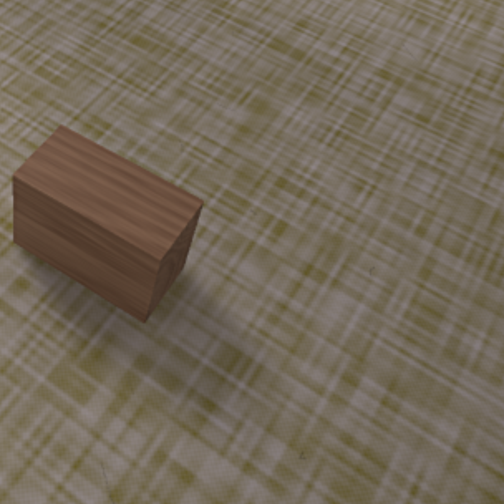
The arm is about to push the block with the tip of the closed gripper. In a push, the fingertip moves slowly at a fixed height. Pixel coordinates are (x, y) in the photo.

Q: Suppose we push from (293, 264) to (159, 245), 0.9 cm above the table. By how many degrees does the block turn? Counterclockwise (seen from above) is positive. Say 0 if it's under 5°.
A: 0
